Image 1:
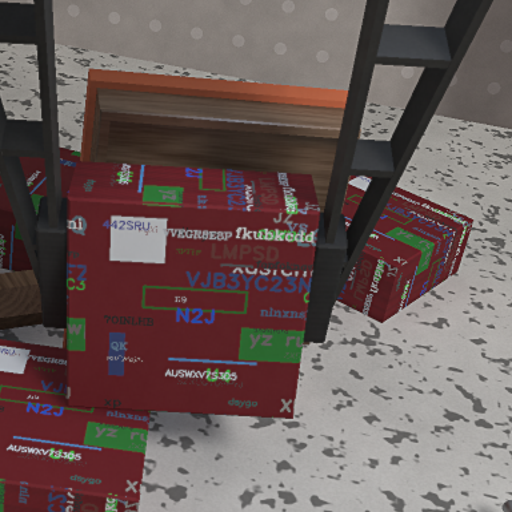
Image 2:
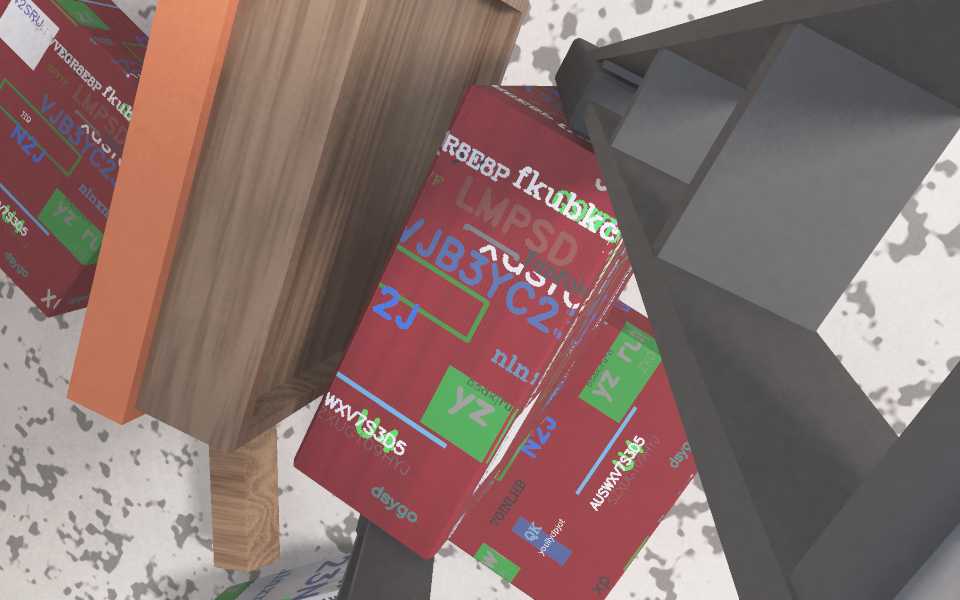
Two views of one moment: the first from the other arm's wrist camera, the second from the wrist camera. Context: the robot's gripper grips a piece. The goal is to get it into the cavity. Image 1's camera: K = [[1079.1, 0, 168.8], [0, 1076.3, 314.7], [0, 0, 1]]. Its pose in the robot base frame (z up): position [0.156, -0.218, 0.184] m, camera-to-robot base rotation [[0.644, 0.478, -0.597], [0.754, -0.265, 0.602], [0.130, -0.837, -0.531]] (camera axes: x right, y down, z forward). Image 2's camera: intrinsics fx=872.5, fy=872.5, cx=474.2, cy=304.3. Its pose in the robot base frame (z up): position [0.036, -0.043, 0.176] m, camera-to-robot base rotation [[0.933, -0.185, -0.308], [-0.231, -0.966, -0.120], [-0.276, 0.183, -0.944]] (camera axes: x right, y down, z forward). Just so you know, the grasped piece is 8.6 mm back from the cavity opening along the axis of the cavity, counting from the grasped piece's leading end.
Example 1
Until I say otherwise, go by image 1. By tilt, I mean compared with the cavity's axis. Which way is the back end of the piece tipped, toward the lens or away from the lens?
Toward the lens
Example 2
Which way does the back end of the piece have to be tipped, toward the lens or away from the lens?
Away from the lens
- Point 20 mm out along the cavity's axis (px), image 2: (534, 240)
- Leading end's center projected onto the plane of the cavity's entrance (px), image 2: (403, 231)
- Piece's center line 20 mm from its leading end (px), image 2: (569, 323)
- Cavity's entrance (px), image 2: (406, 188)
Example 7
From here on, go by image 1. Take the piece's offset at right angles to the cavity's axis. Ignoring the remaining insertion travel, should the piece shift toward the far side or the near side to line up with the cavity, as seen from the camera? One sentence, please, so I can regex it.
It should shift toward the near side.
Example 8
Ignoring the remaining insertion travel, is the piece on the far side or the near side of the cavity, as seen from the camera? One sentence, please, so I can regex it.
It is on the far side.
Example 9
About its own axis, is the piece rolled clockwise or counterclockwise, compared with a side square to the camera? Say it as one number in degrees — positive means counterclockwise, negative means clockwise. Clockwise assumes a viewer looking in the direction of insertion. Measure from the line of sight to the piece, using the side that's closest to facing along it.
-2
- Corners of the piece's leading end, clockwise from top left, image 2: (467, 87), (584, 88), (448, 348), (293, 458)
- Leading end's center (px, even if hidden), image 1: (187, 270)
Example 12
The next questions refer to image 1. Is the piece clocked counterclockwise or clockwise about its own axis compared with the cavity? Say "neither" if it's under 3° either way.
Counterclockwise
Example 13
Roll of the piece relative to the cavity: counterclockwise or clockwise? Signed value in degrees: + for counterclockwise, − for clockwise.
4
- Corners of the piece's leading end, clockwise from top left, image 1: (79, 162), (308, 175), (284, 368), (77, 356)
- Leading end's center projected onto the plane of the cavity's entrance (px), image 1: (183, 253)
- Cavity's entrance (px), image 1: (213, 237)
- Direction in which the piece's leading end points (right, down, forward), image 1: [0.03, -0.49, 0.87]
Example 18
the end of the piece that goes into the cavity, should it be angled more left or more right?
left
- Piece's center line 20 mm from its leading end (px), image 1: (186, 309)
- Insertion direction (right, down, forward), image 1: [-0.11, -0.54, 0.83]
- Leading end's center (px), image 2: (455, 252)
